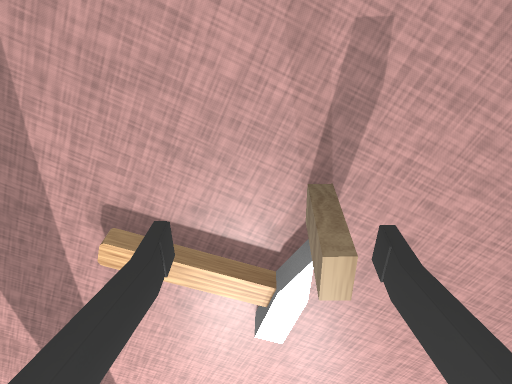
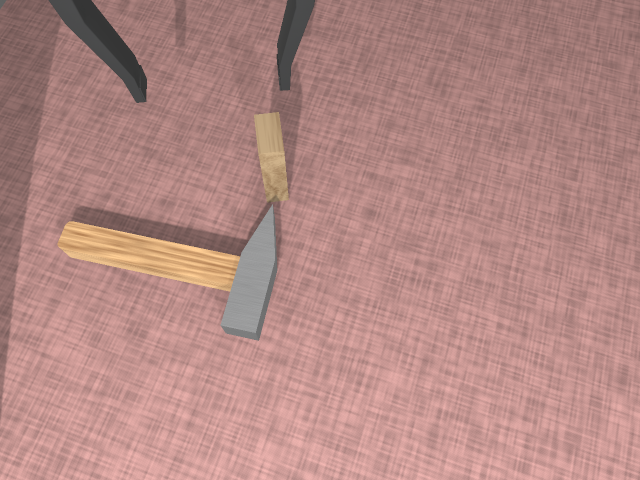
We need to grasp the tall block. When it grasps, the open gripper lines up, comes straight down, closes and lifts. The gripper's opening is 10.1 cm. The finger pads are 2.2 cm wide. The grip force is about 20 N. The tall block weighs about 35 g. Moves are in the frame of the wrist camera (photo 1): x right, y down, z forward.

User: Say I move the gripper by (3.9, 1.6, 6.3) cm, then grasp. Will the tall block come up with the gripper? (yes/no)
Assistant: yes

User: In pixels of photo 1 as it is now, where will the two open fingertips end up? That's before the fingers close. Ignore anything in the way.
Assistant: (252, 249) and (399, 252)

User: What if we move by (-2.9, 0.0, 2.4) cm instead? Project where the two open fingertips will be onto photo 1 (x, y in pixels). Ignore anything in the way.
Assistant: (132, 232) and (308, 236)

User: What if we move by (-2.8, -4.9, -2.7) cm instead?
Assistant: (89, 131) and (330, 133)

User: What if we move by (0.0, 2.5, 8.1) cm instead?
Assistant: (199, 257) and (336, 260)

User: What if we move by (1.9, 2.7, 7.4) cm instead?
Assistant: (223, 262) and (364, 265)
